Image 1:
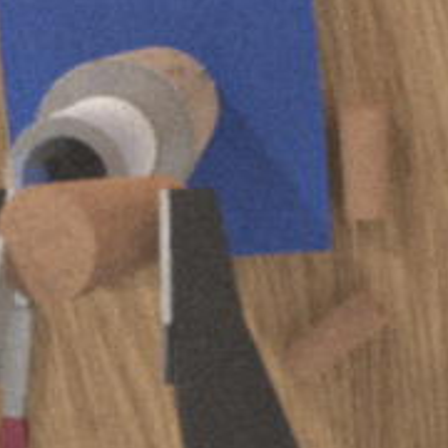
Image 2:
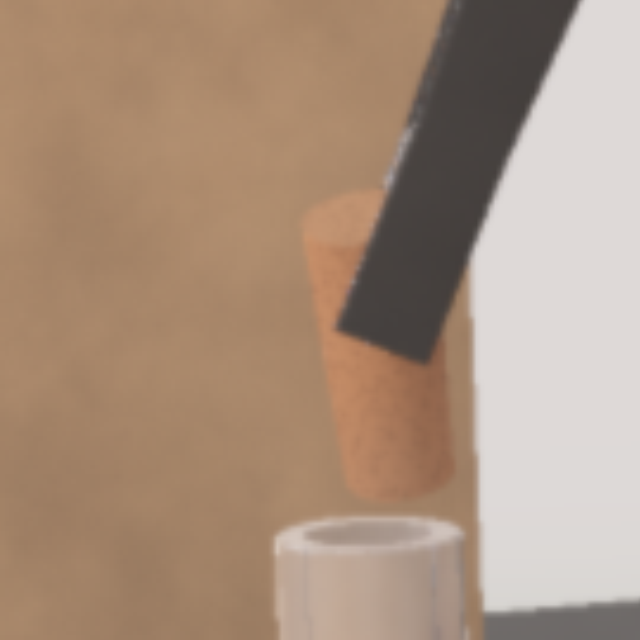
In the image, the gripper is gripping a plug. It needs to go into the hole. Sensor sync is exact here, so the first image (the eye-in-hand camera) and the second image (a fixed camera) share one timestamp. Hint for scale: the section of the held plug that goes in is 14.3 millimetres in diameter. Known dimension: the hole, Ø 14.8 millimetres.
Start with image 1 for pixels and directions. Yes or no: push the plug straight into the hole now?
No. Swing the plug's rear end 18° right and 6° toward the bottom of the picture, pivoting on its leading end. Move the plug 16.6 mm left and 4.5 mm toward the top of the picture. Then guide it straight in.
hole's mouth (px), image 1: (64, 180)
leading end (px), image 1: (160, 215)
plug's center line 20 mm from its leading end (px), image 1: (97, 231)
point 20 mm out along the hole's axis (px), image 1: (30, 206)
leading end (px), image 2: (400, 474)
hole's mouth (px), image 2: (368, 533)
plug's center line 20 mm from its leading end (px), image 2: (380, 323)
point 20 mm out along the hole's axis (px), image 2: (362, 358)
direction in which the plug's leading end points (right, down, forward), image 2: [0.12, 0.93, 0.35]
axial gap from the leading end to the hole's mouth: 3.7 mm
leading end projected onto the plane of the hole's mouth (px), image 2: (401, 505)
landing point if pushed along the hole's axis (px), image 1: (163, 210)
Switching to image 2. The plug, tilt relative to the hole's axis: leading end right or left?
right
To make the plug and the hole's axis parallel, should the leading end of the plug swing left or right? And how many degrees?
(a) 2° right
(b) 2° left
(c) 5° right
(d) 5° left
d
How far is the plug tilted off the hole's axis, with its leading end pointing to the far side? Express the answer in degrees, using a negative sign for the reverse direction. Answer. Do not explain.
19
